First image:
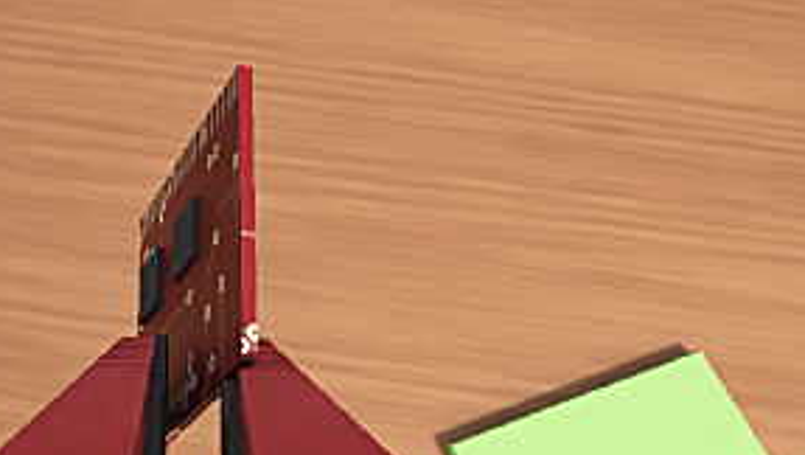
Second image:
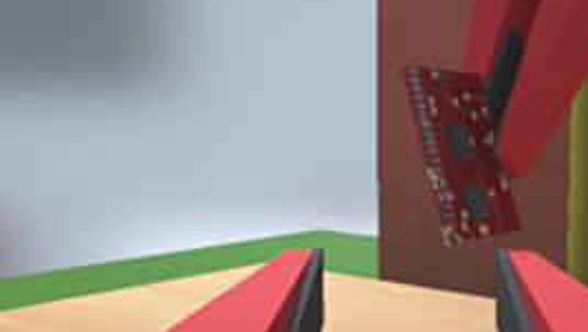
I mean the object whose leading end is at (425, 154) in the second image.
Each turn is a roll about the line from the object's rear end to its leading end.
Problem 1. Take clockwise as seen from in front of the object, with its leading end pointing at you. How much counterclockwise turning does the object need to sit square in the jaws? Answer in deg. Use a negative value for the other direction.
-18
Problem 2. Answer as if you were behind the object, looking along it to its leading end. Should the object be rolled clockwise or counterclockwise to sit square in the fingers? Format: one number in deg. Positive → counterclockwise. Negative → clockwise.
18
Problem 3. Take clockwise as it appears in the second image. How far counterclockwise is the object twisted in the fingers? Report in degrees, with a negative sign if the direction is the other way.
18
